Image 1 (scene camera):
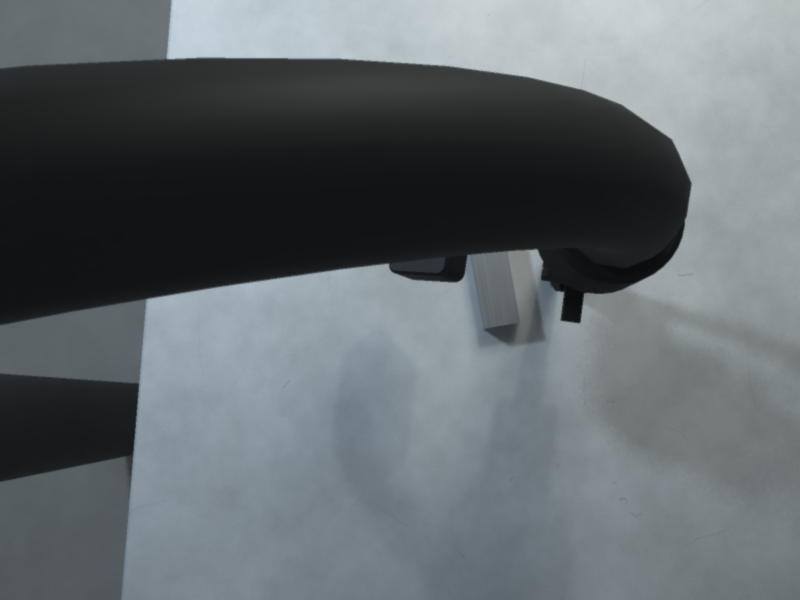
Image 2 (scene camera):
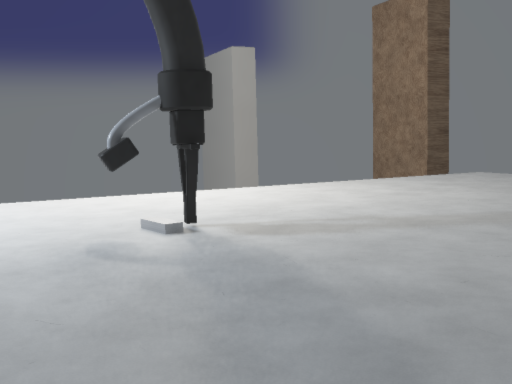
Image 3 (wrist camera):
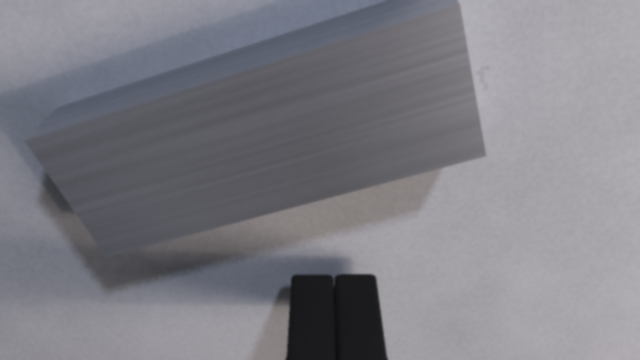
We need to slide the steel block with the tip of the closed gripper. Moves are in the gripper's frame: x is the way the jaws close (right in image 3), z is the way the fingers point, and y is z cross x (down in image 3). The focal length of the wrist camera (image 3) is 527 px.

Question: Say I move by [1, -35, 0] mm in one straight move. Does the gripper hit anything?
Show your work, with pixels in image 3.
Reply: Path of the gripper's tip: [333, 297] to [342, 140]
Height above the table: 4 mm to 4 mm
After 21 mm, a finger hits the steel block at [286, 209].
Answer: Yes

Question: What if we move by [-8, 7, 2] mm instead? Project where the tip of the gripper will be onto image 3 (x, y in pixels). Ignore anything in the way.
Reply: [293, 312]

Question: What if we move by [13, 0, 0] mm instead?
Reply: [398, 297]
